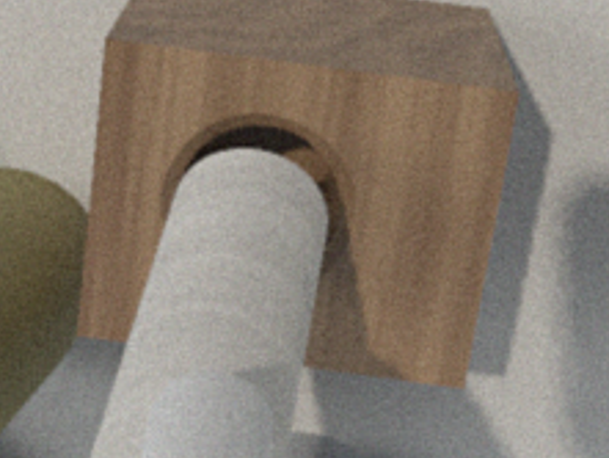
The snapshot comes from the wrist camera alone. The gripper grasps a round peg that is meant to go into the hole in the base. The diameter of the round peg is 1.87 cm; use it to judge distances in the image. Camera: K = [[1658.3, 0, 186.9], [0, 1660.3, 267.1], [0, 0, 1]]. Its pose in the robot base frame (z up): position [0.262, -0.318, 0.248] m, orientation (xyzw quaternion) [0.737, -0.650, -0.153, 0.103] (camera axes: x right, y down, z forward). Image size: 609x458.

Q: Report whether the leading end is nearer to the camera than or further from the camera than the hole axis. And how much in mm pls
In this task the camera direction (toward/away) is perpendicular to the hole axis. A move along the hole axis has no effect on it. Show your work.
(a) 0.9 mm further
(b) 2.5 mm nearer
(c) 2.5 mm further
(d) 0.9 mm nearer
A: Leading end at x=251, y=209, hole at x=257, y=208
Gap along the axis ≈ 8.2 mm
Pushed straight in, it lands at x=255, y=188
Its miss has a component of 18.6 px nearer to the camera
Scale that way ≈ 7.54 px/mm
Offset = 18.6 / 7.54 = 2.5 mm
Answer: b
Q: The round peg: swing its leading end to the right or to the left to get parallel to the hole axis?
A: left
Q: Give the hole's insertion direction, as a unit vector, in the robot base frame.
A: [0.00, 0.00, -1.00]
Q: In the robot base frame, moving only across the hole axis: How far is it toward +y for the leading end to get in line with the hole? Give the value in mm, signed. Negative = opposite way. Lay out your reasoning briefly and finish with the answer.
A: Move to the right ≈ 0.7 mm, along [-0.03, -1.00, 0.00]
Move further from the camera ≈ 2.5 mm, along [-1.00, 0.03, 0.00]
y: 0.7 × -1.0 + 2.5 × 0.03 = -0.6 mm
Answer: -0.6
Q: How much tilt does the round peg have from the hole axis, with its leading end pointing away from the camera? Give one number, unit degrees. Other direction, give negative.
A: -14
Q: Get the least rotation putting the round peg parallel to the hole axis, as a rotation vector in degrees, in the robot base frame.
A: [3, 14, 0]
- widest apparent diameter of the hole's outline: 163 px
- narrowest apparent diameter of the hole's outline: 153 px
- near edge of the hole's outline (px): x=270, y=130
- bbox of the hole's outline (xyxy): [176, 129, 339, 284]
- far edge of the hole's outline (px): x=245, y=282
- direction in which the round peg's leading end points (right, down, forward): [0.16, -0.56, 0.81]
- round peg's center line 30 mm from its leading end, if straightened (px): x=236, y=301
